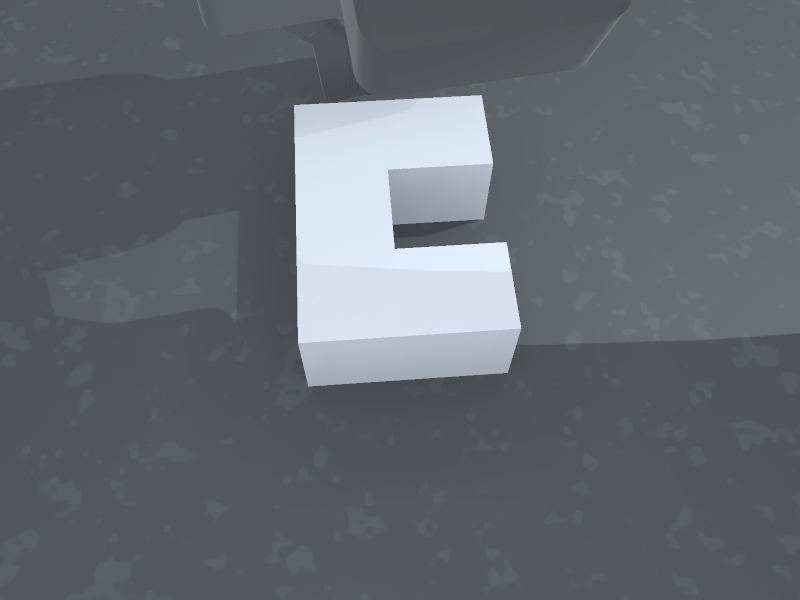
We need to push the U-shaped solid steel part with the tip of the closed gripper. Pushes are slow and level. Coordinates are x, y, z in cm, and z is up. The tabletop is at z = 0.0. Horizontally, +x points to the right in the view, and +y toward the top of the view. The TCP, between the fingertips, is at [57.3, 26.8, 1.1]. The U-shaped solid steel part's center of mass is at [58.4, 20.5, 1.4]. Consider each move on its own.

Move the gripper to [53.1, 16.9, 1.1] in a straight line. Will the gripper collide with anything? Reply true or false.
true

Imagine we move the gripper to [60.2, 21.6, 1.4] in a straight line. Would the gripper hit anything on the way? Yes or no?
Yes

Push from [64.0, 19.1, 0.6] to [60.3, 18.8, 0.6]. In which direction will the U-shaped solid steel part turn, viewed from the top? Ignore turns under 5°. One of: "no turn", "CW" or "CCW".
CW
